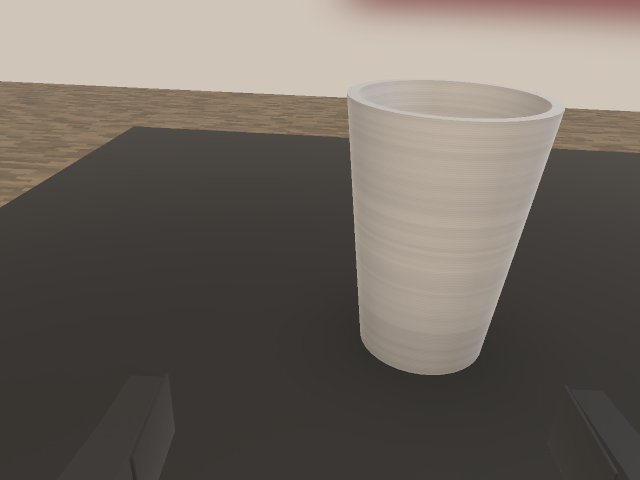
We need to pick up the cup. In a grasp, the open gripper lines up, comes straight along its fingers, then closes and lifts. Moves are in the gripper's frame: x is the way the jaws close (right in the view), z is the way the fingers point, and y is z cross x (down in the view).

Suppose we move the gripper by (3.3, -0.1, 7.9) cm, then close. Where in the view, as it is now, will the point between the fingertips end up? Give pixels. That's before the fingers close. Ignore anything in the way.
(448, 239)

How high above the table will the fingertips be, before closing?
4.5 cm

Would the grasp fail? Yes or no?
No
